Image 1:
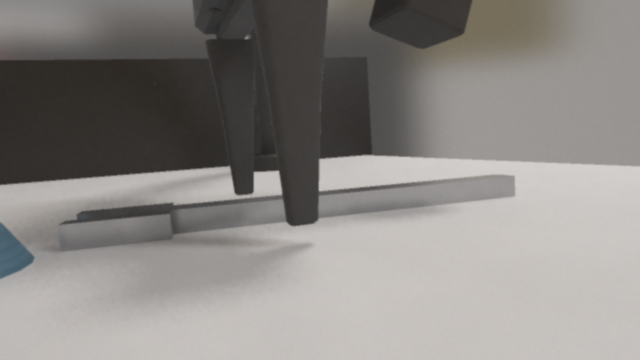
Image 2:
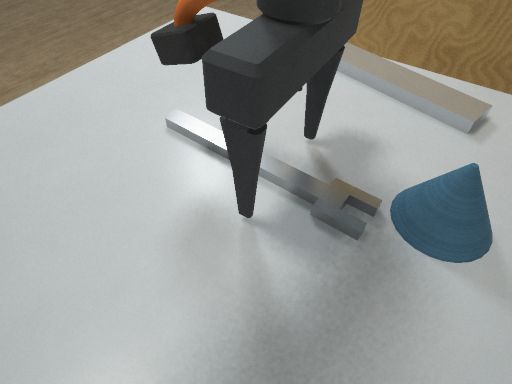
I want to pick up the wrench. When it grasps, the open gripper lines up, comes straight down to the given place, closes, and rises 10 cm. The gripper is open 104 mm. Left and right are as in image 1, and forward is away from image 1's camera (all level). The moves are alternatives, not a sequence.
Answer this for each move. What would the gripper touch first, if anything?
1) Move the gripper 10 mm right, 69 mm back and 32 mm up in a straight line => Nothing
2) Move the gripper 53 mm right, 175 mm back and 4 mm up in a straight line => The wrench
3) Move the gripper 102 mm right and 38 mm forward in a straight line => Nothing
